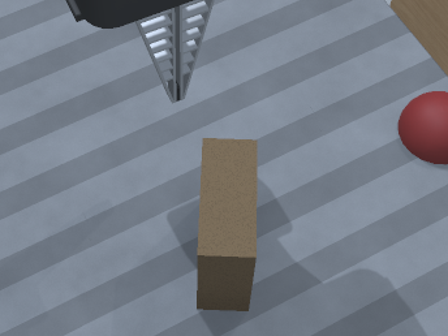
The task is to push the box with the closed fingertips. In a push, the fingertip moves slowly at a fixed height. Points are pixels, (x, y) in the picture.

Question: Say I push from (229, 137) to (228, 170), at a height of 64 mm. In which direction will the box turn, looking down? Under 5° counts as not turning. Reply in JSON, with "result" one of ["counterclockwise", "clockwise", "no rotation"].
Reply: {"result": "no rotation"}

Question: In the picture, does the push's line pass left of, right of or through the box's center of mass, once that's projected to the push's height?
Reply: Through it

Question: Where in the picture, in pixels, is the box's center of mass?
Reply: (226, 227)

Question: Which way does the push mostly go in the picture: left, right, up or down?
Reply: down
